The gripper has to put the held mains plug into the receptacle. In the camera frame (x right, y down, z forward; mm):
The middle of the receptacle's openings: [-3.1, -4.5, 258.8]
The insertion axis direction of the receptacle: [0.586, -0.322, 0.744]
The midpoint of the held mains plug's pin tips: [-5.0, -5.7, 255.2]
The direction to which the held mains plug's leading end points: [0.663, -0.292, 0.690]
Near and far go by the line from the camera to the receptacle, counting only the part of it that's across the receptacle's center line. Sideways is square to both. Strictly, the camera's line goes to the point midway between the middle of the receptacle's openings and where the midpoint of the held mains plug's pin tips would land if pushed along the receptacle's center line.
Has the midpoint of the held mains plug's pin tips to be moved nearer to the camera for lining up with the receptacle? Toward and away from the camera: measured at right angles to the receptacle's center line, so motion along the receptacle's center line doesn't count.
No
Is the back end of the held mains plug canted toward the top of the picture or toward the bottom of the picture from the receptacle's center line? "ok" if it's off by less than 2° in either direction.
Up
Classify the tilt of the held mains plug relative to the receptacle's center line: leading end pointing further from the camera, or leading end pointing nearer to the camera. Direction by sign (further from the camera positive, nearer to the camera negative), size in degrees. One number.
-4
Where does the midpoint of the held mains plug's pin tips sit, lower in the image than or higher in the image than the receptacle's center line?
Higher
